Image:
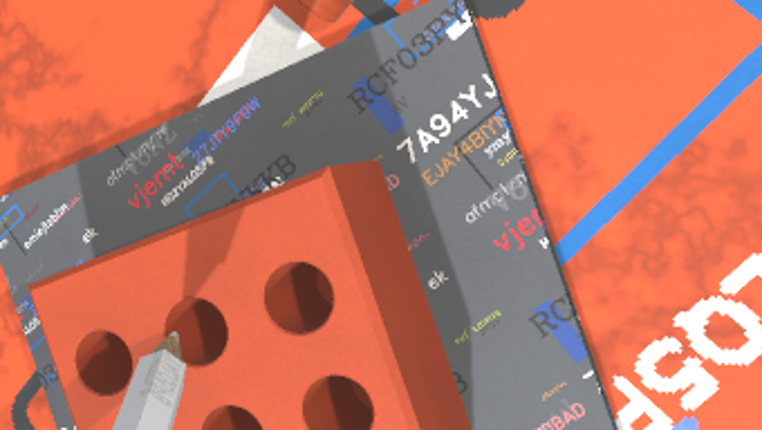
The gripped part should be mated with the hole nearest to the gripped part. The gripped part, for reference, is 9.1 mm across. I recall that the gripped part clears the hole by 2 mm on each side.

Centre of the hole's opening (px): x=194, y=332
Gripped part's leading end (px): x=174, y=333
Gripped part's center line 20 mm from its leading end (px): x=162, y=371
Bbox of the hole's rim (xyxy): [163, 298, 226, 365]
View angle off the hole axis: 27 degrees
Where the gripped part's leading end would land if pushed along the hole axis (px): x=187, y=328
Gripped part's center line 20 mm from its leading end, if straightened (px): x=124, y=351
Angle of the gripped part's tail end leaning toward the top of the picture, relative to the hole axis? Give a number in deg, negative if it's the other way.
-16
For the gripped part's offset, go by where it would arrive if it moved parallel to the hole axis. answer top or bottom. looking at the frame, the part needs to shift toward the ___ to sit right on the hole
bottom
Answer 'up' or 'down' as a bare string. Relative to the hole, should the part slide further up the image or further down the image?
down
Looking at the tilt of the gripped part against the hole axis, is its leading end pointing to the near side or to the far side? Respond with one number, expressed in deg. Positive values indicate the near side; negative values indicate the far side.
-15
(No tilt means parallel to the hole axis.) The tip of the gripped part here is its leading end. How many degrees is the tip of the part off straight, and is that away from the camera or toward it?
15°, away from the camera
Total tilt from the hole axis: 22 degrees
